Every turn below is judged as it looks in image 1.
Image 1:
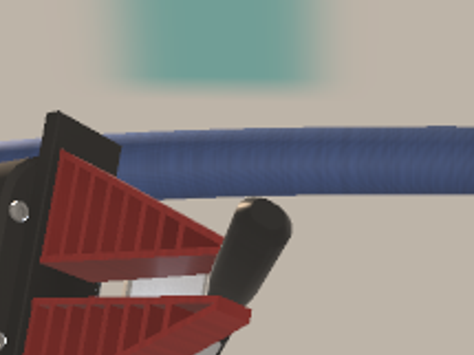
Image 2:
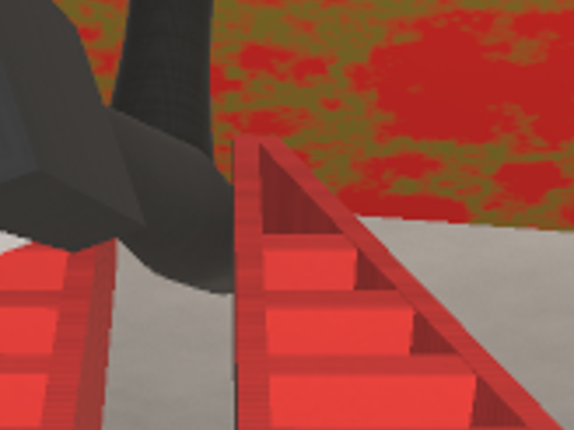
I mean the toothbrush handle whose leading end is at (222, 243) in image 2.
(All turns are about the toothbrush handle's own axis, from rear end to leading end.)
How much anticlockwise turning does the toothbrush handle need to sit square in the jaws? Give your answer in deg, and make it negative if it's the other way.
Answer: 19.7
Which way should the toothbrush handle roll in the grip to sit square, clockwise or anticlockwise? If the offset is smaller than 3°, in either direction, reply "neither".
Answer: anticlockwise
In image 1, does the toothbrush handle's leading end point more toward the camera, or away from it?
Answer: toward
